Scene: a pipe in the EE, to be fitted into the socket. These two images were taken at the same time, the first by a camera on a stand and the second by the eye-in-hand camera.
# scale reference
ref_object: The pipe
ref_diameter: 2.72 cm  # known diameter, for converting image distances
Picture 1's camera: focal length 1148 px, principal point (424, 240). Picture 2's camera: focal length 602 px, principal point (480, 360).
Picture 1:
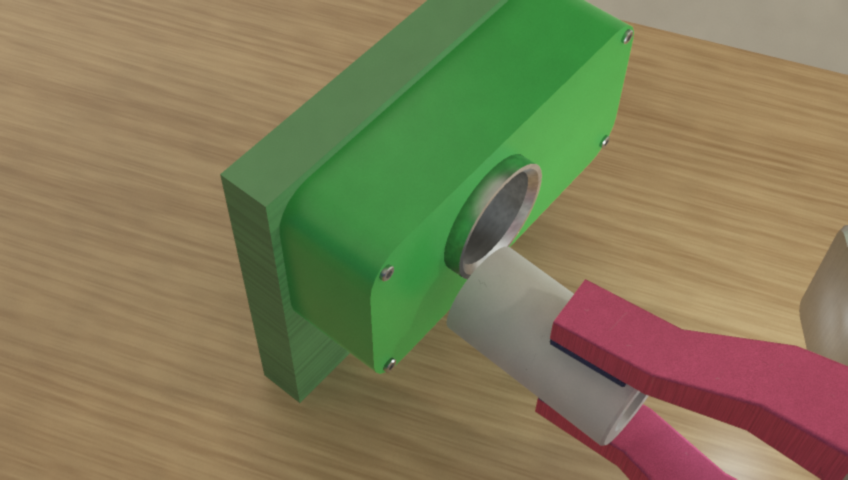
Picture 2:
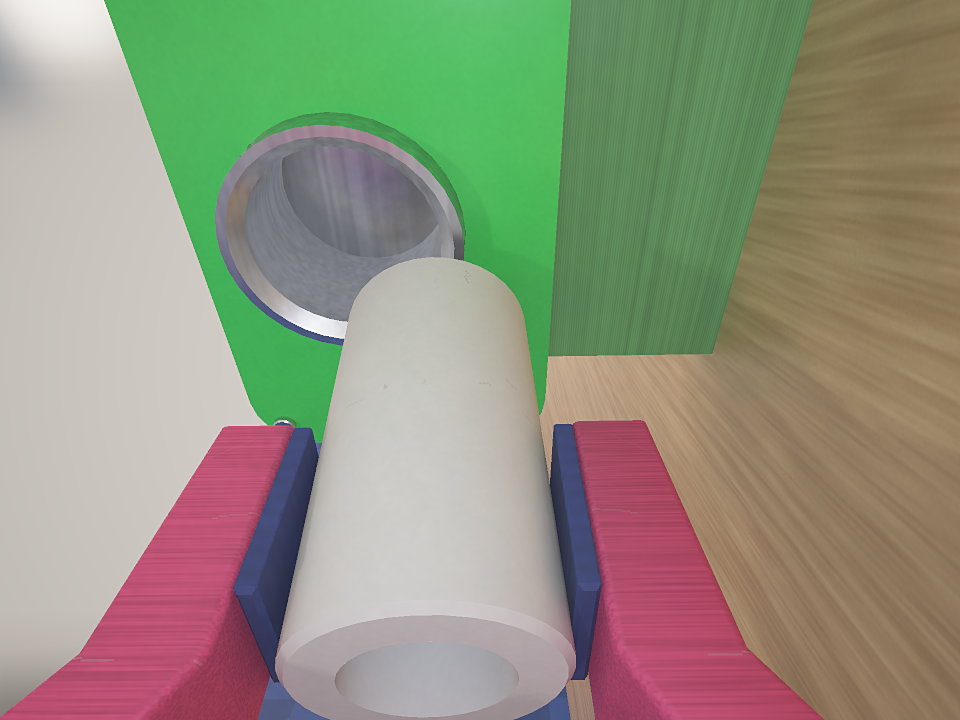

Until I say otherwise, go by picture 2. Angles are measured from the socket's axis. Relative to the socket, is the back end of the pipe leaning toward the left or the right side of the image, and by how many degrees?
Toward the right side, 3 degrees
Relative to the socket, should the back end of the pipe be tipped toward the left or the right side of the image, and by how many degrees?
Toward the left side, 3 degrees
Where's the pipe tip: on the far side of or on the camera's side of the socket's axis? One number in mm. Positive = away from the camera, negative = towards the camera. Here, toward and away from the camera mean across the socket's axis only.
8.5
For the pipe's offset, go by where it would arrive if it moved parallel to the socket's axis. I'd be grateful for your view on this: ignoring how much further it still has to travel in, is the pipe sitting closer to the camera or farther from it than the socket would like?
farther
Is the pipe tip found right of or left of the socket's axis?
Right
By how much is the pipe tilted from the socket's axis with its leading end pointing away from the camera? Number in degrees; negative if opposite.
-1
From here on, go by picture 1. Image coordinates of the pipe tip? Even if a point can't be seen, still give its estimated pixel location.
(479, 288)
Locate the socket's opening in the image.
(501, 222)
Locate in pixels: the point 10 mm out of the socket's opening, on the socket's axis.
(531, 242)
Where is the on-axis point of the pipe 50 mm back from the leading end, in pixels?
(631, 401)
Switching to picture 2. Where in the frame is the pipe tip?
(437, 333)
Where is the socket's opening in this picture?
(341, 250)
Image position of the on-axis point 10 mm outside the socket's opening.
(328, 287)
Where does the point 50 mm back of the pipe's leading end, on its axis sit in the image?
(428, 669)
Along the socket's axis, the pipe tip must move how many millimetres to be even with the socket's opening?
3.5 mm
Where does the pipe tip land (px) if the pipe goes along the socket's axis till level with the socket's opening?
(438, 320)
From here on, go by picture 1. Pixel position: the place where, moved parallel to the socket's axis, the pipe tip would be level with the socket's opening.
(469, 281)
